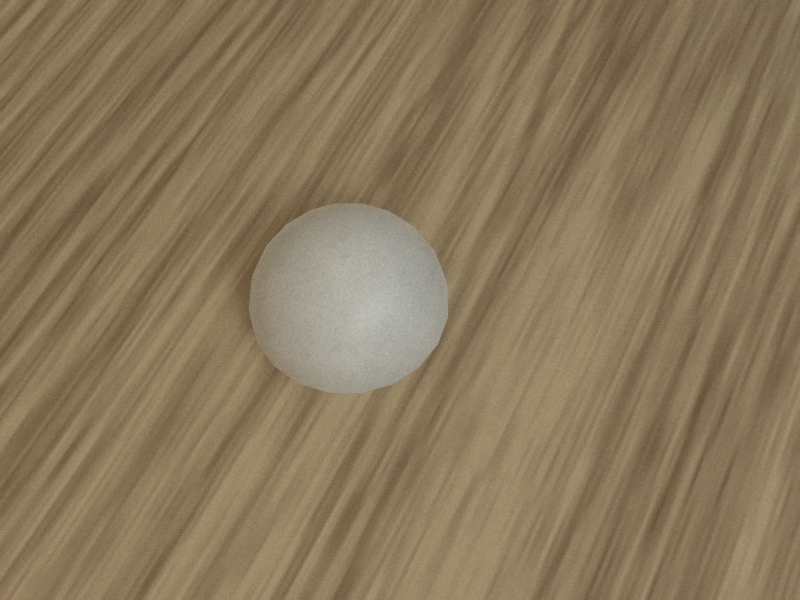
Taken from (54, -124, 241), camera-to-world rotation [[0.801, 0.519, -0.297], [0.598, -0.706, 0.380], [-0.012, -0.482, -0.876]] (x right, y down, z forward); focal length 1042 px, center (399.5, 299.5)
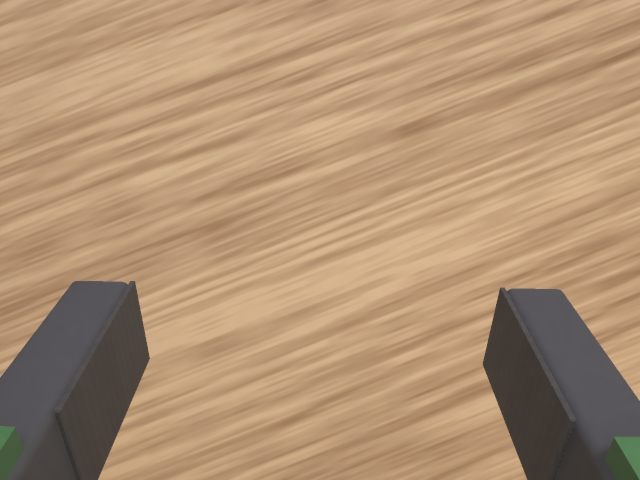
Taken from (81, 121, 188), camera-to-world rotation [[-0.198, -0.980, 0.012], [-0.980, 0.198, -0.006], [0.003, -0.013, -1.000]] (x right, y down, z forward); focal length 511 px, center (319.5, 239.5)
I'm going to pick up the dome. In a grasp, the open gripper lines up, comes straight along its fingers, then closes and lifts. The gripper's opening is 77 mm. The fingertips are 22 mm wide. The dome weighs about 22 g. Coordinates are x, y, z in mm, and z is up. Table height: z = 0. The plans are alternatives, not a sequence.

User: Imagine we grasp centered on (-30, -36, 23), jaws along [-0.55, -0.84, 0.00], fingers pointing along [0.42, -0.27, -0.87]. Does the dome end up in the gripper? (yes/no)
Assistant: no

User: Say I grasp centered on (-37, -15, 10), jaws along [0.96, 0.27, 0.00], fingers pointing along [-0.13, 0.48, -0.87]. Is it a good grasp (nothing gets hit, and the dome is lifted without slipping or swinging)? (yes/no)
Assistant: yes
